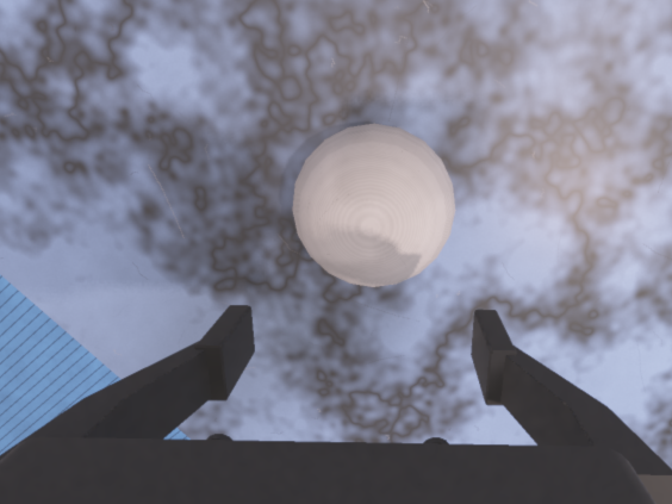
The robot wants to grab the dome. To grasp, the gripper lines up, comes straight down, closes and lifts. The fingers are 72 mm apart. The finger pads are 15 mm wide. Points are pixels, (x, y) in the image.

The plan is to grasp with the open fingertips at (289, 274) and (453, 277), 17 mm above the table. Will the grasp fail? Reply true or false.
true
